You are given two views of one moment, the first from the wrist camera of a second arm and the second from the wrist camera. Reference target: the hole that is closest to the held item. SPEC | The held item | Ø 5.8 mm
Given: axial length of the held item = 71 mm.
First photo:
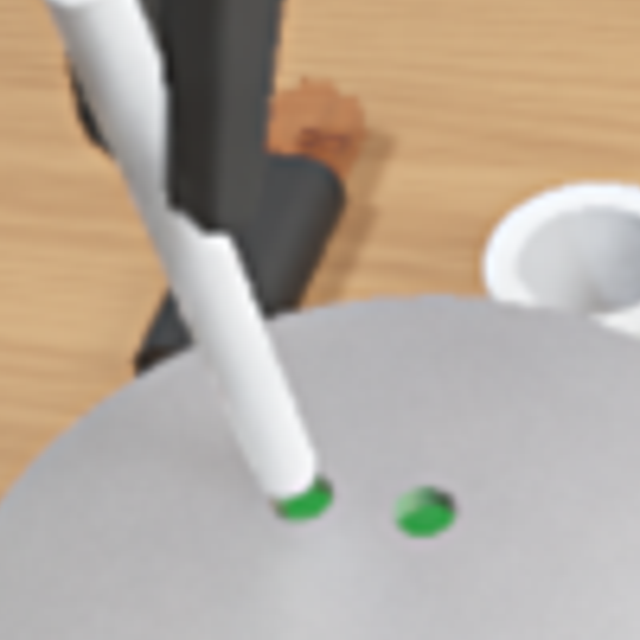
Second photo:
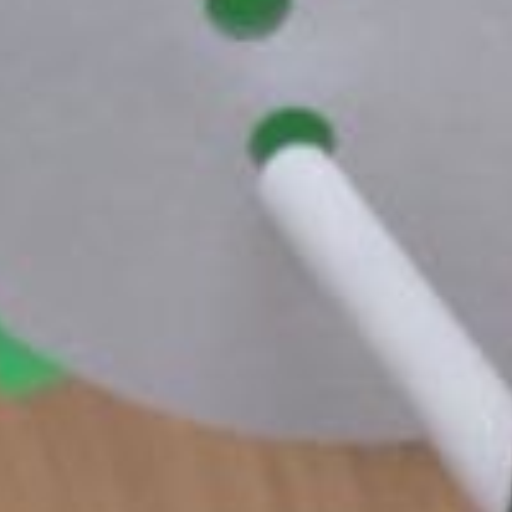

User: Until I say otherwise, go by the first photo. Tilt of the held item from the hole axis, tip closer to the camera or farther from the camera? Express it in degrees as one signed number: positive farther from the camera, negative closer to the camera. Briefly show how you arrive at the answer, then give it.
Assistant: Tip at [285, 472]
50 mm back along its center line: [153, 154]
If it were straight, that would be at [179, 53]
The difference has a component of 81.3 px closer to the camera
At about 8.2 px/mm, that's 81.3 / 8.2 = 9.9 mm
Its rear end leans asin(9.9 / 50) = 11° that way, so its tip points farther from the camera
Answer: 11
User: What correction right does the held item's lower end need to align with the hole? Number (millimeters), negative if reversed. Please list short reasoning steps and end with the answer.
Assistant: Tip at [285, 472], hole at [302, 497]
Gap along the axis ≈ 3.1 mm
Pushed straight in, it lands at [291, 492]
Its miss has a component of 9.4 px left
Scale that way ≈ 10.26 px/mm
Offset = 9.4 / 10.26 = 0.9 mm
Answer: 0.9
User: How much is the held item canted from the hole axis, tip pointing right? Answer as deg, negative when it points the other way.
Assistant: 4
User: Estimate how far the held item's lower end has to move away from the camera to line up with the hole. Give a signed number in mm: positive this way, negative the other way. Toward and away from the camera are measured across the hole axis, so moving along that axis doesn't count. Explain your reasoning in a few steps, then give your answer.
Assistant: The first photo: tip at [285, 472], hole at [302, 497]
The second photo: tip at [295, 179], hole at [292, 144]
Let g be the gap along the axis, d the offset away from the first photo's camera, and s the offset to the right in the first photo
s ≈ -0.9 mm
In the first photo it looks 2.7 mm out along the axis: 0.67 g + 0.74 d = 2.7
In the second photo it looks -0.2 mm across the axis (right is positive): -0.84 d - 0.54 s = -0.2
Solving: g = 3.1 mm, d = 0.8 mm
Answer: -0.8
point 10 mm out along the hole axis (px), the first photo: [284, 428]
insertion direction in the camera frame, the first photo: [0.05, 0.60, 0.80]
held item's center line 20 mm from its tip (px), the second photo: [378, 293]
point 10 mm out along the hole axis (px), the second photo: [303, 209]
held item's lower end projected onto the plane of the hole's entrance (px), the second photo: [291, 159]
